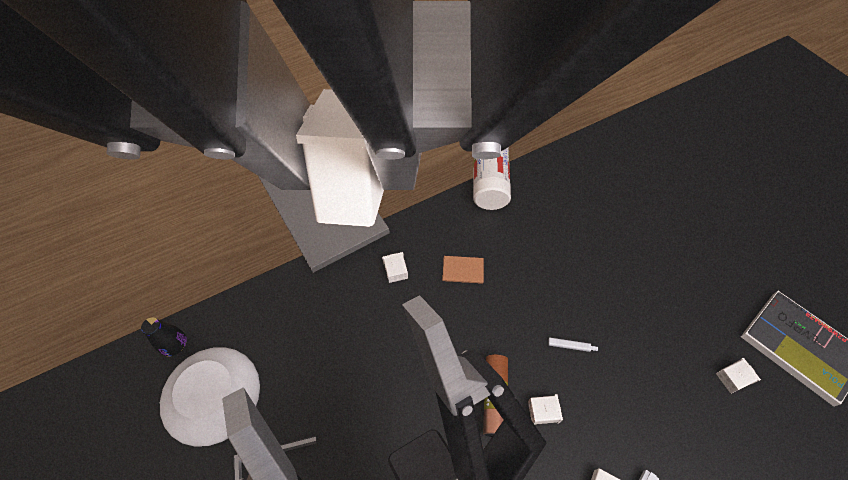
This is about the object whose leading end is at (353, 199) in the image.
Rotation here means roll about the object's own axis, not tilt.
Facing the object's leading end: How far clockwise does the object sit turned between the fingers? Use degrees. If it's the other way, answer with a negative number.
-6
